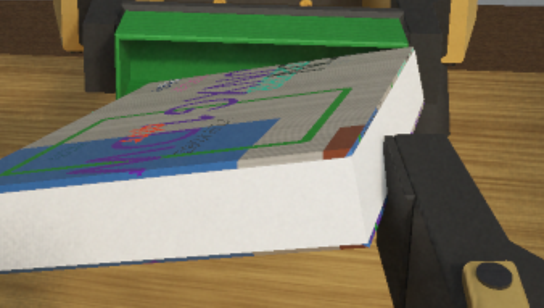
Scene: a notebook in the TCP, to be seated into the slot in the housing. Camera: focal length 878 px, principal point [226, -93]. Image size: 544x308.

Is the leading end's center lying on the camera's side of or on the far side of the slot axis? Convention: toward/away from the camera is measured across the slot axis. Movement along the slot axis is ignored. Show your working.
Leading end at [281, 92], slot at [259, 77]
Gap along the axis ≈ 11.7 mm
Pushed straight in, it lands at [281, 72]
Its miss has a component of 5.3 px towards the camera
Scale that way ≈ 3.43 px/mm
Offset = 5.3 / 3.43 = 1.5 mm
Answer: camera's side

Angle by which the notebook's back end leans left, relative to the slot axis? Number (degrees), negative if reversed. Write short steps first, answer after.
Leading end at [281, 92]
50 mm back along its center line: [223, 142]
If it were straight, that would be at [283, 202]
The difference has a component of 61.3 px left
At about 4.96 px/mm, that's 61.3 / 4.96 = 12.4 mm
Its back end leans asin(12.4 / 50) = 14° that way, so its leading end points right
Answer: 14

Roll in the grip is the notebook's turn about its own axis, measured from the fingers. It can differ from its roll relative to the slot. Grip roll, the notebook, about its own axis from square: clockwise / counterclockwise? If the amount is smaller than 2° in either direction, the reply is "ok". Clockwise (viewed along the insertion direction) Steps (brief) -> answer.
Across its leading end, its midline runs from [277, 68] to [285, 115]
Square in the fingers, that would run from [281, 68] to [281, 115]
So it's rolled about 11° counterclockwise
Answer: counterclockwise

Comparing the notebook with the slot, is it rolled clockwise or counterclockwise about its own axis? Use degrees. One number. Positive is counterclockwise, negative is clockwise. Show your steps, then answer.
Across its leading end, its midline runs from [277, 68] to [285, 115]
Matched to the slot, that would run from [282, 68] to [280, 115]
So it's rolled about 14° counterclockwise
Answer: 14

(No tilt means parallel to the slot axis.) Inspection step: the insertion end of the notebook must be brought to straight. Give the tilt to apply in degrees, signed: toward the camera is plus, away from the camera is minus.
14°
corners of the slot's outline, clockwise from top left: [119, 39], [403, 48], [399, 116], [120, 106]
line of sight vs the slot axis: 25°
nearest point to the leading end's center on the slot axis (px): [258, 97]
